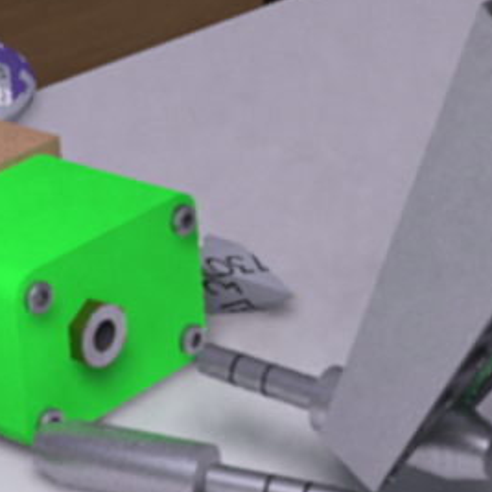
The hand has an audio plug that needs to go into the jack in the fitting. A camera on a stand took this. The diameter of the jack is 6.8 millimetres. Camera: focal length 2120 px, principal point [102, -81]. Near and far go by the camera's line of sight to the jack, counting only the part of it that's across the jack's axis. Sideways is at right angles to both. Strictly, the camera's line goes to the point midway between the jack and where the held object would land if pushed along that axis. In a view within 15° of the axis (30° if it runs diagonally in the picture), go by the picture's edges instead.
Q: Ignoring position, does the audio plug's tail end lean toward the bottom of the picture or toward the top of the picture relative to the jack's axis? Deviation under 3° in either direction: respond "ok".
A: ok
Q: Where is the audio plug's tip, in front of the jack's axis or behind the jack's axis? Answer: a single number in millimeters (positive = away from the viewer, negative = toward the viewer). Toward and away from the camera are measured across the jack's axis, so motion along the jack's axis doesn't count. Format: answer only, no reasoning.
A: +1.0
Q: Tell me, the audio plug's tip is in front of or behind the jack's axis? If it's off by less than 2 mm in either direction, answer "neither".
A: neither
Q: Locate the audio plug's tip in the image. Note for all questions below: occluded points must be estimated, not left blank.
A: [203, 357]
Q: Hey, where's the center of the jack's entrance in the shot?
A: [104, 335]
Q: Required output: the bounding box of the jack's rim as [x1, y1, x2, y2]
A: [92, 318, 116, 352]
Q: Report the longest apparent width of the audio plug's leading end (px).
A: 23
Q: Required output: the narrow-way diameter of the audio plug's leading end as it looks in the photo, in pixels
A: 14
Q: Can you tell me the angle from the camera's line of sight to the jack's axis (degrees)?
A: 51
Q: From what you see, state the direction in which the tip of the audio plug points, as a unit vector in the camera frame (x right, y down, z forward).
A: [-0.74, -0.12, 0.67]
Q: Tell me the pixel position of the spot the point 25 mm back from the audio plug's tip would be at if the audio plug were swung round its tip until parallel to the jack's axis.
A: [307, 393]
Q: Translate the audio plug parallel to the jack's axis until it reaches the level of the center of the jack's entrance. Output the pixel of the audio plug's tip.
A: [111, 326]
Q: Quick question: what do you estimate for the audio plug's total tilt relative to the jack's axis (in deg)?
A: 0
